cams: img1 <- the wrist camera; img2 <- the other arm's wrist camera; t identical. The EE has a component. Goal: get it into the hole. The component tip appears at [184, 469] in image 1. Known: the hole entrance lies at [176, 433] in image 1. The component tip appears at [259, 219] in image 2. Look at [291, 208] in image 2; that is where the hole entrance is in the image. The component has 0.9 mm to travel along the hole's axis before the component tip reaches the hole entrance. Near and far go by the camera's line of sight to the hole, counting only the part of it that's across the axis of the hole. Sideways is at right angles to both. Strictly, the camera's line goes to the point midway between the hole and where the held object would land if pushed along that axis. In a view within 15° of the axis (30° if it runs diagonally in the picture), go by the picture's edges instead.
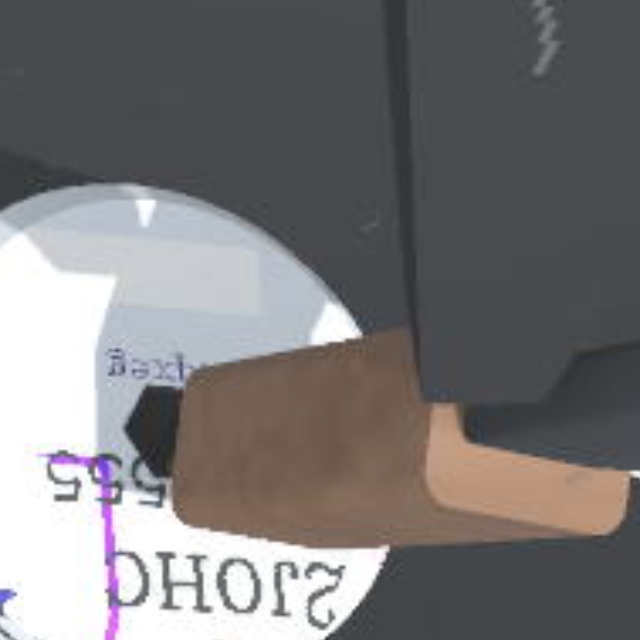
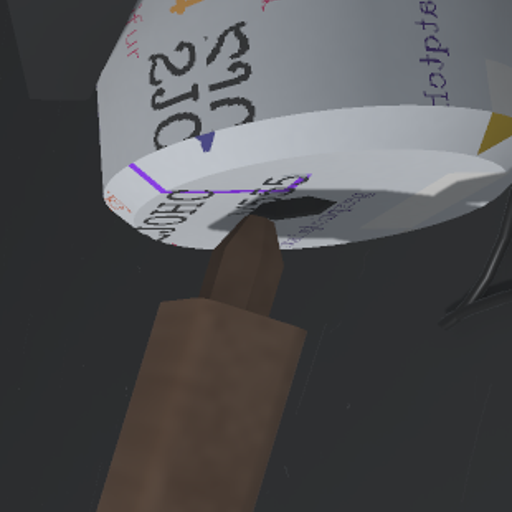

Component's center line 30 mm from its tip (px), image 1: [564, 424]
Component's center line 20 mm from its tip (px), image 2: [184, 467]
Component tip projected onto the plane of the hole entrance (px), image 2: [258, 208]
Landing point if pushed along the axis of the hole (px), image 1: [178, 475]

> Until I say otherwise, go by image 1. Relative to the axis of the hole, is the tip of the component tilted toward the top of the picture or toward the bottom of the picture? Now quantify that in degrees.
Up, 19°

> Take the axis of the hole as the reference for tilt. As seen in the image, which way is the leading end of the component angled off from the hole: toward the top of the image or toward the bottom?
top

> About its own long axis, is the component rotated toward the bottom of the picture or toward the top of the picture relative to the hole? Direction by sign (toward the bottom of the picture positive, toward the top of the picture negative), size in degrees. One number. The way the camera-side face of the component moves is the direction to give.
-3

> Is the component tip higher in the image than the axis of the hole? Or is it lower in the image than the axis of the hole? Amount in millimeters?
Lower, 2 mm

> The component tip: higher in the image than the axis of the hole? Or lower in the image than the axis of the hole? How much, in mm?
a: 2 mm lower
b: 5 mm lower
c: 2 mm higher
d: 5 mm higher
a

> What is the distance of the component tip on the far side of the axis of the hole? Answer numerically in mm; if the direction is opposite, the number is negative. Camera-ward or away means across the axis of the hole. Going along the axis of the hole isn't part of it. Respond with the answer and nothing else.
-2
